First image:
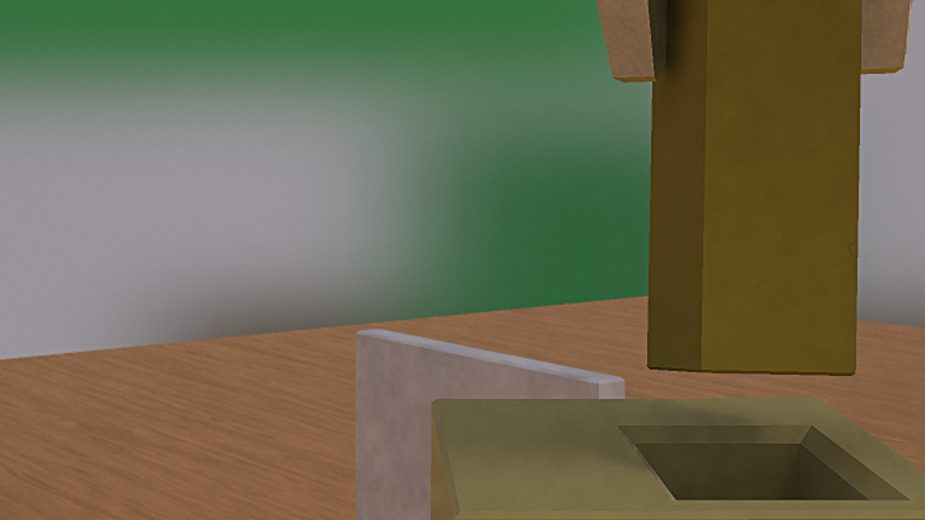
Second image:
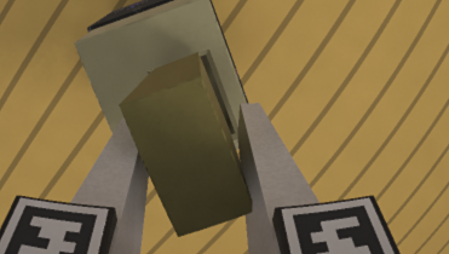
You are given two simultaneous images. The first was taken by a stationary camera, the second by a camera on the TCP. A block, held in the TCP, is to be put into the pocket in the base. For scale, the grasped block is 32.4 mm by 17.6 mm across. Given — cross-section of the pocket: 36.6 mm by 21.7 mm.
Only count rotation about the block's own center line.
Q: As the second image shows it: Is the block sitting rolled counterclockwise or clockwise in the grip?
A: Counterclockwise
